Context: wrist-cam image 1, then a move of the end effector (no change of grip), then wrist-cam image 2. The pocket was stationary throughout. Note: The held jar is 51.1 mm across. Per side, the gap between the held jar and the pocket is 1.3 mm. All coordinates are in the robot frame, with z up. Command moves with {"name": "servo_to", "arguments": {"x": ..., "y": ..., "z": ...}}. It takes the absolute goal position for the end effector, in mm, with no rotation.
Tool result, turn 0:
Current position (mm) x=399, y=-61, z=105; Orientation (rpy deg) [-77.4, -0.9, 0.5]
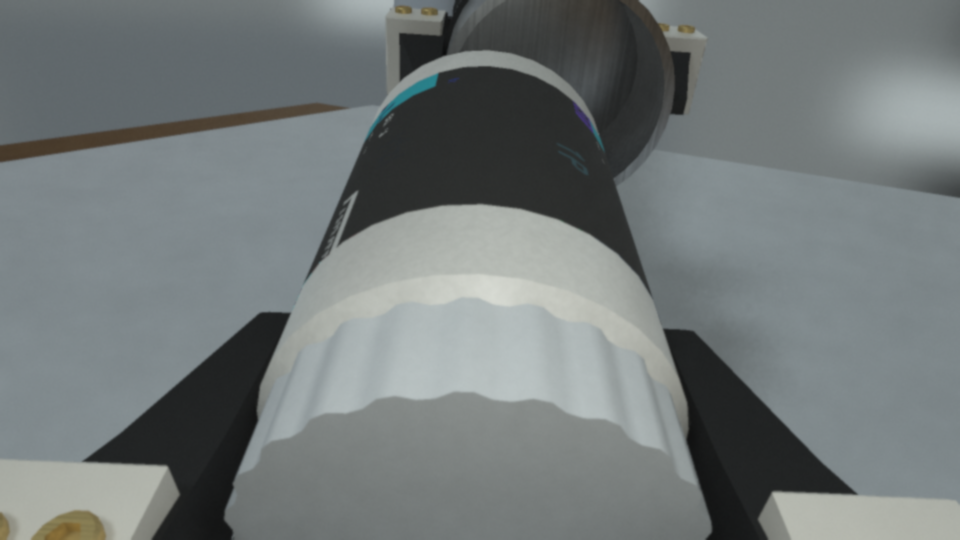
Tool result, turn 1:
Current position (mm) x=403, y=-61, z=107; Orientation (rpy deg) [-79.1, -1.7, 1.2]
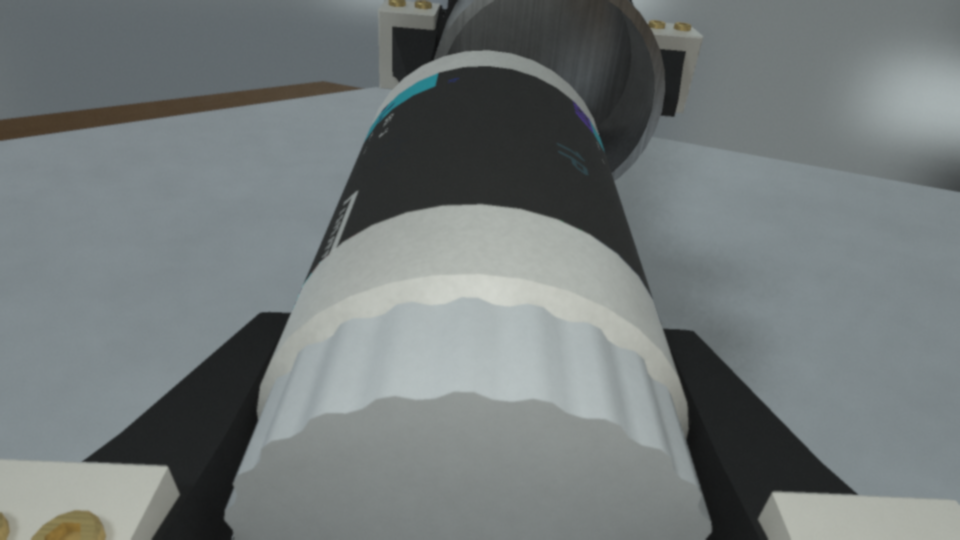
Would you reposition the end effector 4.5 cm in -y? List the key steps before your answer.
Now at x=403, y=-61, z=107
Move by x=0, y=-45, z=0
x: 403 + 0 = 403
y: -61 - 45 = -106
z: 107 + 0 = 107
So: {"name": "servo_to", "arguments": {"x": 403, "y": -106, "z": 107}}
